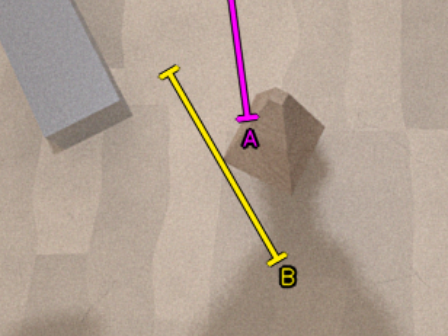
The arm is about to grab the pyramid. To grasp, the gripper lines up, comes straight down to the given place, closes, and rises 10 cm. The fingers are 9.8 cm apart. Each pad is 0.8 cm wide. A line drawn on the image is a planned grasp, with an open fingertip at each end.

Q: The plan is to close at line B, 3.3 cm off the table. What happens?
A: The fingers miss it, and close on air.
